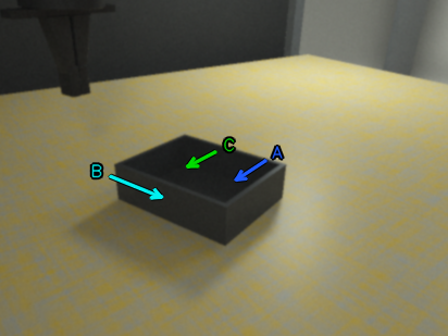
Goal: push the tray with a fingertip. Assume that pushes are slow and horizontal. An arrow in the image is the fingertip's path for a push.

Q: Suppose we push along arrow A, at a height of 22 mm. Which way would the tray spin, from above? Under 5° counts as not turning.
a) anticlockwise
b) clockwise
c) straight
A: b
